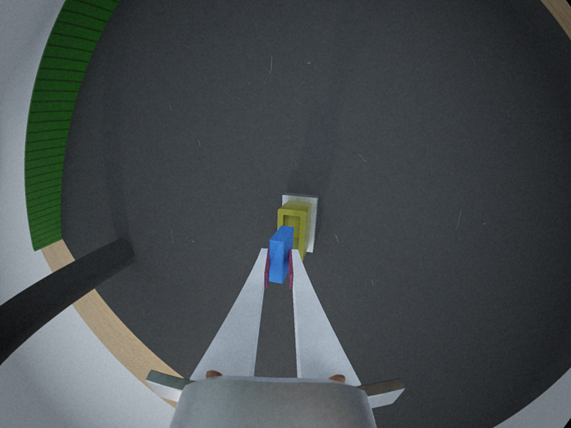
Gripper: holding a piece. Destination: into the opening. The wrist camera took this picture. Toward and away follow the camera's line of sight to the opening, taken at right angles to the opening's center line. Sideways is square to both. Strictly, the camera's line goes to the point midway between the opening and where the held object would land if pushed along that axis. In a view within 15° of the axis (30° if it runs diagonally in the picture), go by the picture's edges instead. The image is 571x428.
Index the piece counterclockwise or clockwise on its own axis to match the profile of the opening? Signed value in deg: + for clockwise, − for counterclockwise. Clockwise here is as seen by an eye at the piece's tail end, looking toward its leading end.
0
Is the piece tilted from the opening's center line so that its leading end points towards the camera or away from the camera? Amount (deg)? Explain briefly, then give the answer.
Leading end at (287, 244)
30 mm back along its center line: (277, 261)
If it were straight, that would be at (277, 261)
The difference has a component of 0.1 px away from the camera
At about 1.15 px/mm, that's 0.1 / 1.15 = 0.1 mm
Its tail end leans asin(0.1 / 30) = 0° that way
So: 0 degrees
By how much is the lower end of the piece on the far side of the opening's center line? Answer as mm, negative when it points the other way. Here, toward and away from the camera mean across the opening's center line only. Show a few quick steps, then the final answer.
Leading end at (287, 244), opening at (290, 236)
Gap along the axis ≈ 13.7 mm
Pushed straight in, it lands at (290, 238)
Its miss has a component of 1.9 px away from the camera
Scale that way ≈ 1.0 px/mm
Offset = 1.9 / 1.0 = 1.9 mm
So: 1.9
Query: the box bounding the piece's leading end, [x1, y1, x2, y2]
[281, 226, 292, 262]
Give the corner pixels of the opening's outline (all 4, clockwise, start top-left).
(283, 214), (300, 216), (297, 257), (281, 254)
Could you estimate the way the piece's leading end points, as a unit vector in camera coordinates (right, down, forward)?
[0.27, -0.27, 0.93]
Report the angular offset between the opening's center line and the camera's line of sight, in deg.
26 degrees
